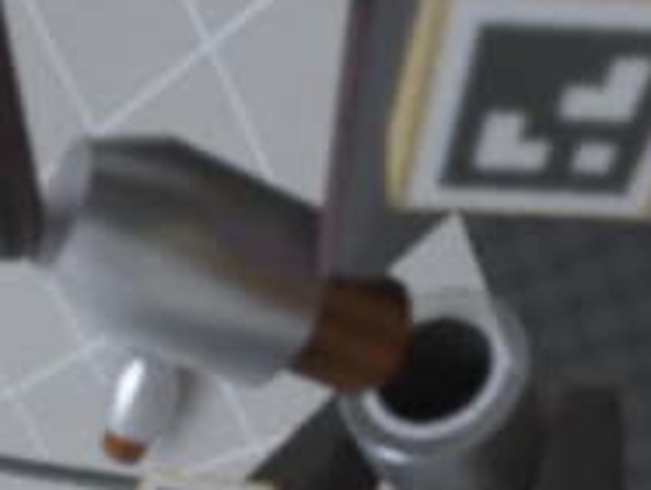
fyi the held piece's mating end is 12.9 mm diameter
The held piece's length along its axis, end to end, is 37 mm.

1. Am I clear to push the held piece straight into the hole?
Not yet. Tilt the held piece's tail end 32 deg right and 13 deg towards the camera, pivoting on its tip. Move the held piece 3.0 mm right and 1.9 mm towards the camera. Then push it straight in.
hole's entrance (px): (432, 370)
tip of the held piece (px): (386, 343)
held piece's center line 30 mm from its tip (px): (131, 235)
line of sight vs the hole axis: 35 deg
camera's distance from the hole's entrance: 12.6 cm
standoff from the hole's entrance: 5.5 mm
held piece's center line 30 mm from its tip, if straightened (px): (281, 140)
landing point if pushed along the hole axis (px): (400, 371)
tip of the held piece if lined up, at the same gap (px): (419, 342)
